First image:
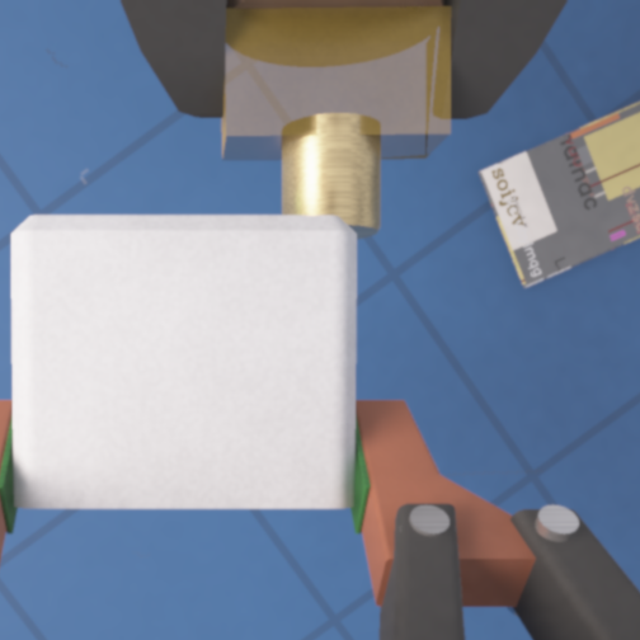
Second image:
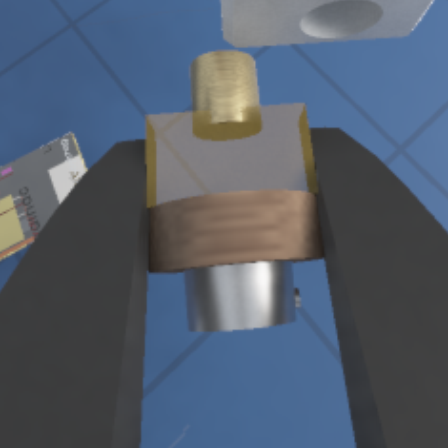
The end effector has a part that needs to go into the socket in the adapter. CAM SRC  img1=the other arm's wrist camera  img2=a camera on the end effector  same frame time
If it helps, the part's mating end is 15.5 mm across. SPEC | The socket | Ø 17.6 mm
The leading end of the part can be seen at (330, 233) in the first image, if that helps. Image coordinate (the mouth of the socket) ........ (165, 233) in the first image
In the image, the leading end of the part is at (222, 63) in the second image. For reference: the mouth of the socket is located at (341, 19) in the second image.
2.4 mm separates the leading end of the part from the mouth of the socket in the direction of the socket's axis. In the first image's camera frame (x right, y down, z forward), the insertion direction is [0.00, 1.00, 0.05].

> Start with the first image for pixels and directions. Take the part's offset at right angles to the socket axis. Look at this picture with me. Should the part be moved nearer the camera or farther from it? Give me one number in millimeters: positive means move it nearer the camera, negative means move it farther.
+15.6 mm
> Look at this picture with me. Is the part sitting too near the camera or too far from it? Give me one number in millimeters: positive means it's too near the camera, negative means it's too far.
-15.6 mm
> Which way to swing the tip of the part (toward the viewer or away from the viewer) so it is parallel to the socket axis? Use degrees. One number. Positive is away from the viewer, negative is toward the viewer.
0
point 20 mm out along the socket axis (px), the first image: (165, 91)
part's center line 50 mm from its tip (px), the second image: (240, 301)
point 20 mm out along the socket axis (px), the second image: (357, 109)
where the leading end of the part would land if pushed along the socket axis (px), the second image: (221, 54)
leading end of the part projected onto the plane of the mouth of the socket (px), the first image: (330, 249)
